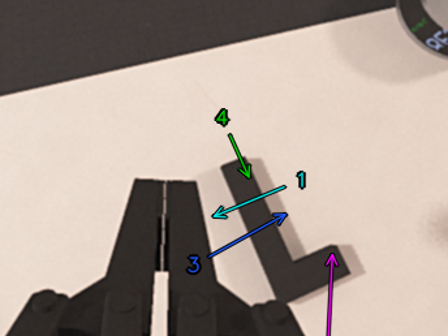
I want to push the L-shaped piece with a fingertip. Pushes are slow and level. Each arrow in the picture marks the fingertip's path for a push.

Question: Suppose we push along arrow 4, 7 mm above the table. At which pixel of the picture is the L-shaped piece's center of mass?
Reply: (275, 236)

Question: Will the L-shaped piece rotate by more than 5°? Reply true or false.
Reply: false
